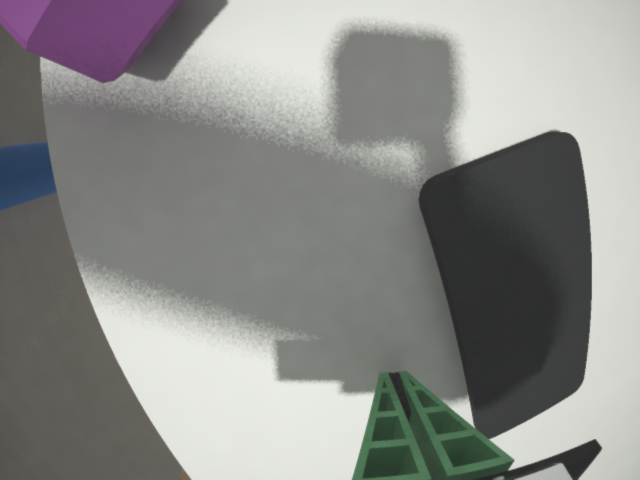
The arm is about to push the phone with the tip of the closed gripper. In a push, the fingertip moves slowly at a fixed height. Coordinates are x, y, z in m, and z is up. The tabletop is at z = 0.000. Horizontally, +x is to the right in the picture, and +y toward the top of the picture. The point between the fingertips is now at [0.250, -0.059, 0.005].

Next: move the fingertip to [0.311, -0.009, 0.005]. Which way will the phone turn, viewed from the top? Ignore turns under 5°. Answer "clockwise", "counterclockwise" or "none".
clockwise

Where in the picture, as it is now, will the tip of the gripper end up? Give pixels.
[535, 273]

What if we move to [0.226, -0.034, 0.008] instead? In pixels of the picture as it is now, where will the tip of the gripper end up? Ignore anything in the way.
[340, 339]
